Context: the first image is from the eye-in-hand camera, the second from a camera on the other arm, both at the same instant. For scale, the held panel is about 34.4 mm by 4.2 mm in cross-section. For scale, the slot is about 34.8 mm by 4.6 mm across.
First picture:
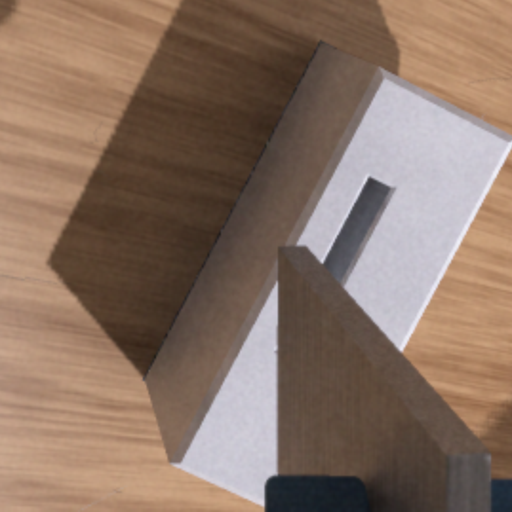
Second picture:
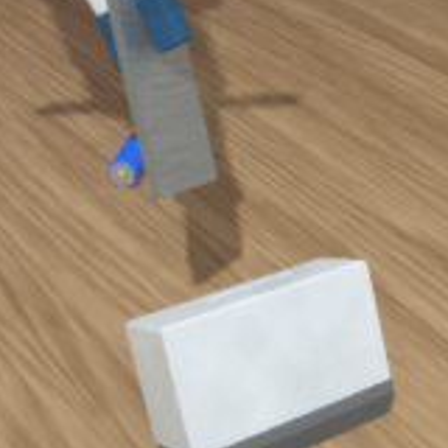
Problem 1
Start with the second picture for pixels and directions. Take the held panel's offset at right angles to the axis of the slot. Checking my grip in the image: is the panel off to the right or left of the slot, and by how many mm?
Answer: Left, 14.6 mm
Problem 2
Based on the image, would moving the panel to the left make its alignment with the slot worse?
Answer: Yes
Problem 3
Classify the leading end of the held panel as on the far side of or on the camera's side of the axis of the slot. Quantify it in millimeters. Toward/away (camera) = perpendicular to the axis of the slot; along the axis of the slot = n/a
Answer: Far side, 6.9 mm
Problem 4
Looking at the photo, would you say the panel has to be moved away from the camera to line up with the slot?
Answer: No
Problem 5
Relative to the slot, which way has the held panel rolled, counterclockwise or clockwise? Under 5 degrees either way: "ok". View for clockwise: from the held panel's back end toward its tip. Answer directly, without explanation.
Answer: Counterclockwise
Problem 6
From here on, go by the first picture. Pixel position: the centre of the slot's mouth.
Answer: (335, 269)
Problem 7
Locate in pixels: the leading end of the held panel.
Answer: (290, 359)
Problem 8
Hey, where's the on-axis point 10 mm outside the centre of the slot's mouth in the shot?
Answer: (349, 285)
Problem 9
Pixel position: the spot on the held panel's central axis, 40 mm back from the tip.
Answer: (364, 475)
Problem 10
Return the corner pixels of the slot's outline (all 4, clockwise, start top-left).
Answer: (369, 176), (392, 188), (300, 361), (278, 350)
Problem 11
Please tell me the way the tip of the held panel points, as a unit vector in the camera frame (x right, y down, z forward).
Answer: [-0.10, -0.11, 0.99]
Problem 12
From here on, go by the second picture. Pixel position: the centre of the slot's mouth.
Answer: (252, 285)
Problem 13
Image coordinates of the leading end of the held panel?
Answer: (186, 189)
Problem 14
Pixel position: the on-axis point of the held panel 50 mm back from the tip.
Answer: (153, 47)
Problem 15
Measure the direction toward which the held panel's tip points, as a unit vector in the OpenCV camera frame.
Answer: [0.22, 0.96, 0.15]
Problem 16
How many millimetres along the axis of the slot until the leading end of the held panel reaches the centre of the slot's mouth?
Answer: 36.5 mm
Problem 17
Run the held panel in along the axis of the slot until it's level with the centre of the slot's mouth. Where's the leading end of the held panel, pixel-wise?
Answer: (210, 291)
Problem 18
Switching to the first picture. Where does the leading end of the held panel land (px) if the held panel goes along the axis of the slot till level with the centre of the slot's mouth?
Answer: (245, 288)
